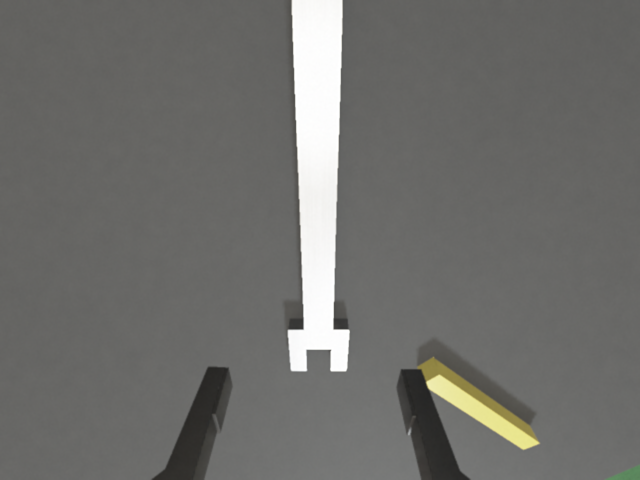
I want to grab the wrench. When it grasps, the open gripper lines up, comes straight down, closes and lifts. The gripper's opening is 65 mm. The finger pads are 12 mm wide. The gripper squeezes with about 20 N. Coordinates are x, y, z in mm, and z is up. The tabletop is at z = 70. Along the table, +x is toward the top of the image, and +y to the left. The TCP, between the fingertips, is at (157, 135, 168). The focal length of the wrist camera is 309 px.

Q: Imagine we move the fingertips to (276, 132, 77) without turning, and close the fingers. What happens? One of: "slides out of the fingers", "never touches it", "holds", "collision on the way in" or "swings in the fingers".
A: swings in the fingers
